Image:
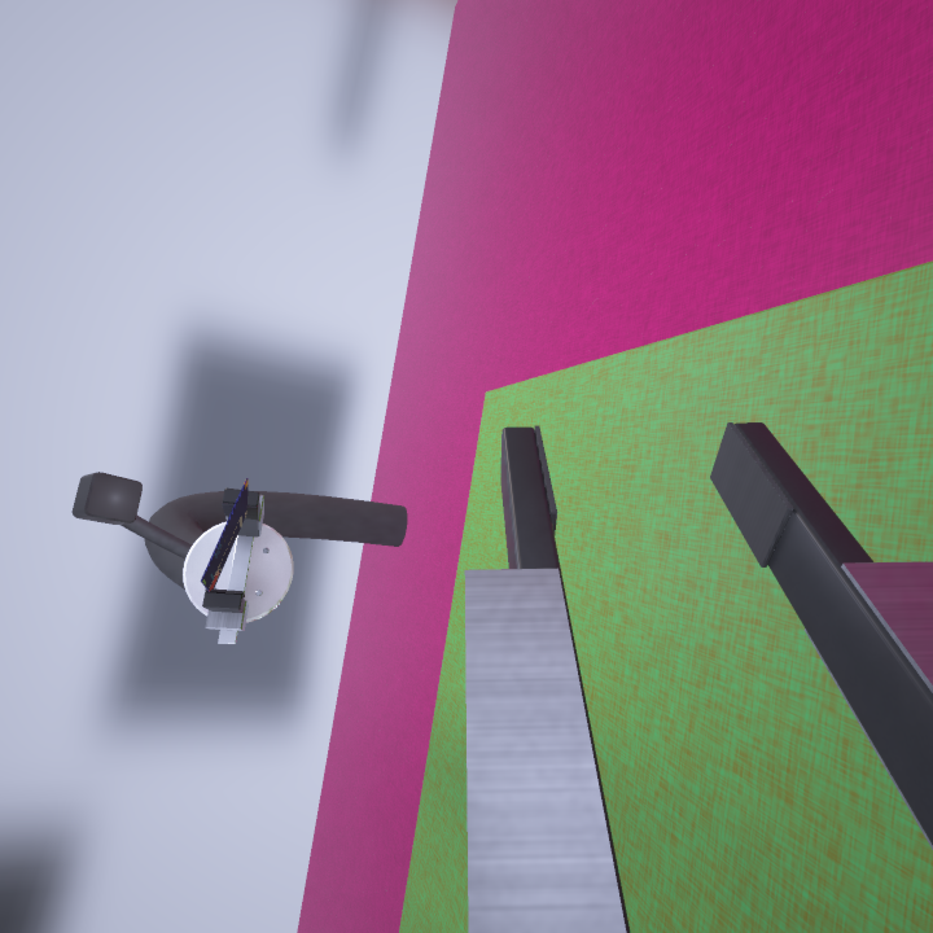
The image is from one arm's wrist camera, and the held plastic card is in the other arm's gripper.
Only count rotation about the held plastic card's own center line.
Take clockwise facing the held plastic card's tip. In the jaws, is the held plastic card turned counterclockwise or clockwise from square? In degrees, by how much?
13 deg clockwise
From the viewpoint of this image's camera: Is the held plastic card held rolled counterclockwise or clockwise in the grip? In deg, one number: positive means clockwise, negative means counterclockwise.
13
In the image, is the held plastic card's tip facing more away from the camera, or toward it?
Toward
